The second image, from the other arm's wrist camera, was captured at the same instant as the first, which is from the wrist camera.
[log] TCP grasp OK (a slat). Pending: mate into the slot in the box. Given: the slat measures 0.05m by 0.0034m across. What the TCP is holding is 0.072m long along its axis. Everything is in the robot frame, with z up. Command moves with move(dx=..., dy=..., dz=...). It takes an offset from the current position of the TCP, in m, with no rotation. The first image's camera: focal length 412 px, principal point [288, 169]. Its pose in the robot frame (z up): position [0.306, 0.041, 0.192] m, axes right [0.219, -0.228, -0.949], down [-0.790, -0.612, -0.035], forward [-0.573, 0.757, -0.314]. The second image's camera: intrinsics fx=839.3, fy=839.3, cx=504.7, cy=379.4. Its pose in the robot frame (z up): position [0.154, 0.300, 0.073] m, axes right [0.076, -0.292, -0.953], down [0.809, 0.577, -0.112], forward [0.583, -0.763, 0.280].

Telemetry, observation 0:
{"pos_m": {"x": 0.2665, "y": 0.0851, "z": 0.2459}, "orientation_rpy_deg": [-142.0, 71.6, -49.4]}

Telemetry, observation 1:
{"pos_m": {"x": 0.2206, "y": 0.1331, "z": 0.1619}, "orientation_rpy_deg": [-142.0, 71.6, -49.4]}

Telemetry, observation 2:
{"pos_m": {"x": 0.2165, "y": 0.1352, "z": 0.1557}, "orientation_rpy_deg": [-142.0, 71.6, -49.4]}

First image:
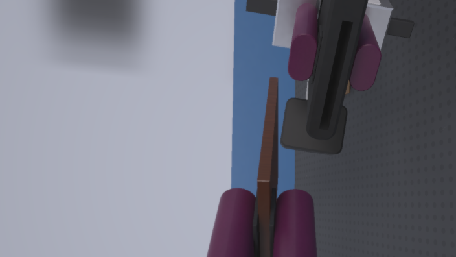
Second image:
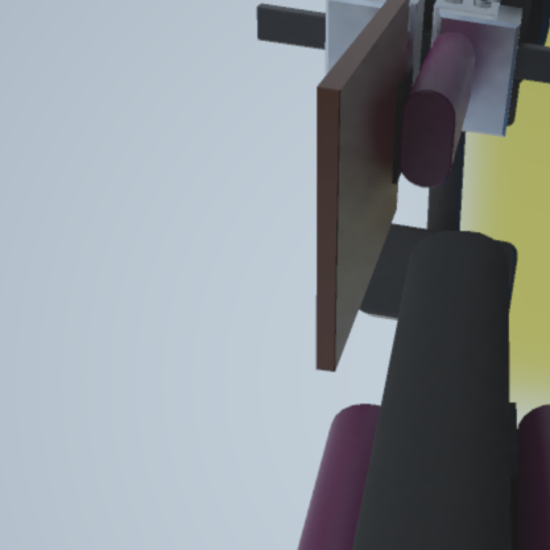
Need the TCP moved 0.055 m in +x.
move(dx=0.0550, dy=0.0000, dz=0.0000)
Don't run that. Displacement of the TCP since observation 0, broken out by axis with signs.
{"x": -0.0500, "y": 0.0501, "z": -0.0902}
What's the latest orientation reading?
[-142.0, 71.6, -49.4]
